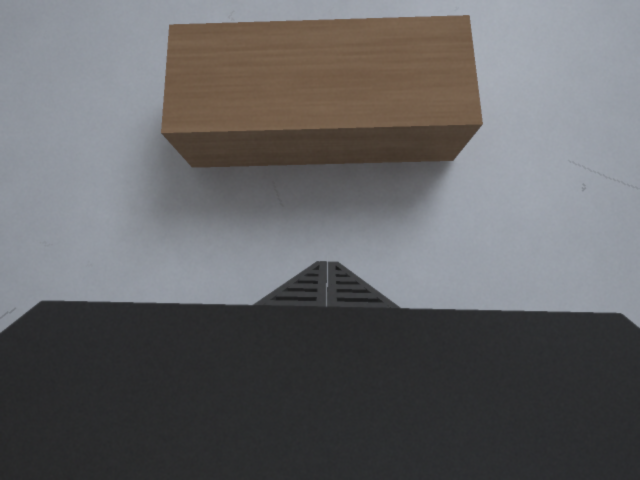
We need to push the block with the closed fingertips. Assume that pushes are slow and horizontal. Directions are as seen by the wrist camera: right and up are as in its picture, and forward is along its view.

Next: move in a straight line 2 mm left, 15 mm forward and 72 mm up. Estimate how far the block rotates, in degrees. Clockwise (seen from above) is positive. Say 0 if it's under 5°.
0

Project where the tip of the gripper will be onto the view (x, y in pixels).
(321, 92)

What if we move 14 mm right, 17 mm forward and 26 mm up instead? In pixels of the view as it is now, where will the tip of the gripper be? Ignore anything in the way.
(362, 209)

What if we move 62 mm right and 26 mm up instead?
(505, 207)
